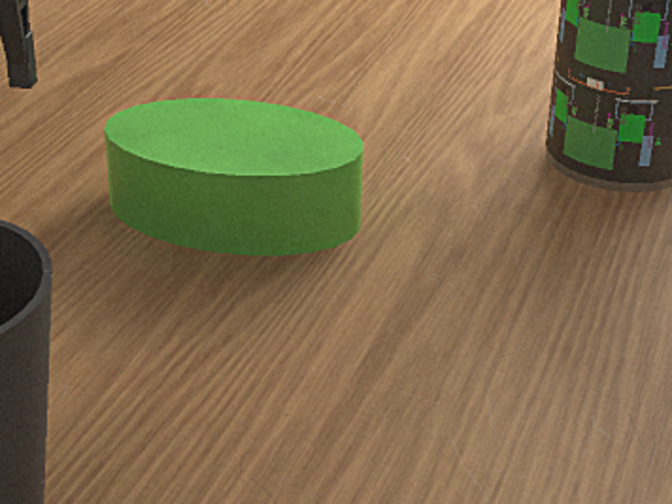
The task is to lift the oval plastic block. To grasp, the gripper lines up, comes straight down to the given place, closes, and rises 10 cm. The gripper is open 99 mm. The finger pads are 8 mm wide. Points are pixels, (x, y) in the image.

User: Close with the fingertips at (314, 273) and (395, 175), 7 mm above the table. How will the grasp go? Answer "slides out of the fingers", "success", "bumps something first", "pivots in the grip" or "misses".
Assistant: slides out of the fingers
